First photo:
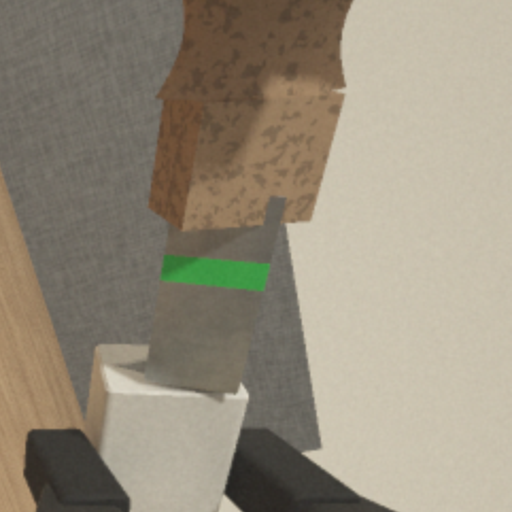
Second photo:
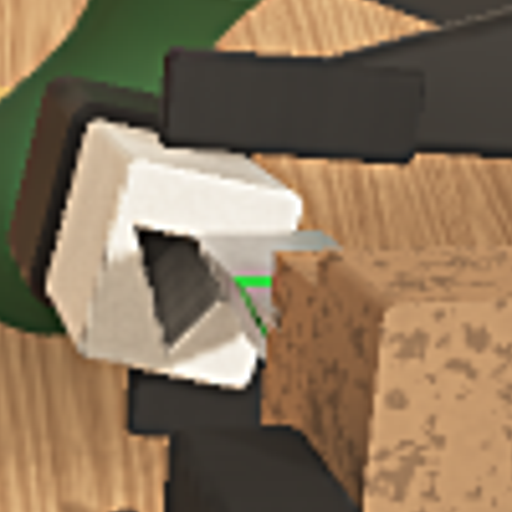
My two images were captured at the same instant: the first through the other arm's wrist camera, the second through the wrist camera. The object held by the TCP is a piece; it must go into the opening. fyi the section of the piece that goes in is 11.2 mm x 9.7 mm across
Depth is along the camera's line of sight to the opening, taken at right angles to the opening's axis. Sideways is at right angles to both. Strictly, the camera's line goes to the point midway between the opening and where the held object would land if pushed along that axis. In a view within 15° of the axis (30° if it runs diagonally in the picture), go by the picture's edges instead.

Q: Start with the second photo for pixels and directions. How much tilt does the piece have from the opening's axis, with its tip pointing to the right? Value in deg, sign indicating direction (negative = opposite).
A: -2

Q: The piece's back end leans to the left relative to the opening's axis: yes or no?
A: No

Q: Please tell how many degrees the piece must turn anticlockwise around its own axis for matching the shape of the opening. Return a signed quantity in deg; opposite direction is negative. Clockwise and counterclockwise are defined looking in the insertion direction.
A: -13

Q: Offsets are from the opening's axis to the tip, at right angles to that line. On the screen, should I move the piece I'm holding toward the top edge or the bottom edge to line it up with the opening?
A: bottom

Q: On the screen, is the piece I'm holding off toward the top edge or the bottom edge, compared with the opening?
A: top

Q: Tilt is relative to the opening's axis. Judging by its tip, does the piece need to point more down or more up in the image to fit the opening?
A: down

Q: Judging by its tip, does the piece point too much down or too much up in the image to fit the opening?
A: up
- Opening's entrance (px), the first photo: (167, 367)
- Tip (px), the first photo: (192, 377)
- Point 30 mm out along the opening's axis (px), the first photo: (213, 127)
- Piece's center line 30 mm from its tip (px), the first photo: (243, 126)
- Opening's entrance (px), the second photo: (189, 278)
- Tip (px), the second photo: (251, 267)
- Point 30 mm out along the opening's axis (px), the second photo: (278, 382)
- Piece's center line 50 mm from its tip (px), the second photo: (489, 495)
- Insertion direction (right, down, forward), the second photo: [-0.02, -0.34, 0.94]
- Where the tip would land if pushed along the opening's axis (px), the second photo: (249, 265)
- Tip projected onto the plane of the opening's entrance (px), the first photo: (191, 383)

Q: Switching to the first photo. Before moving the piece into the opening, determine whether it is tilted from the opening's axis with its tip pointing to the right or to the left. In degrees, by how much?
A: Right, 1 deg
